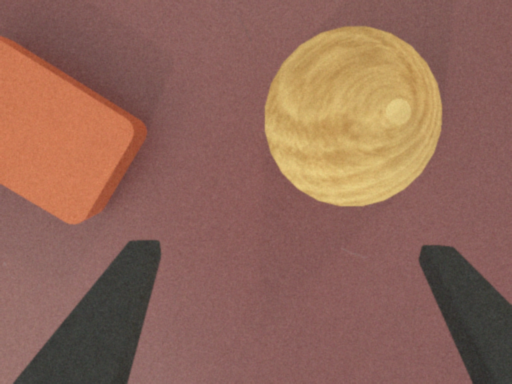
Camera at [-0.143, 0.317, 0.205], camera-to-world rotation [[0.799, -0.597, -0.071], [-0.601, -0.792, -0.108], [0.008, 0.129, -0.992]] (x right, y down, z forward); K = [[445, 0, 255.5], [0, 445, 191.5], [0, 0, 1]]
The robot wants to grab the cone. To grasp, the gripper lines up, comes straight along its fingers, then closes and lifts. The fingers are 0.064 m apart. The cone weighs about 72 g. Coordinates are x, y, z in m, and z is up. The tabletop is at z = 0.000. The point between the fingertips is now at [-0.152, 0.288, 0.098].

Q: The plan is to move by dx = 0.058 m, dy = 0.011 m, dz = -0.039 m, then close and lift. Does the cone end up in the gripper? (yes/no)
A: no
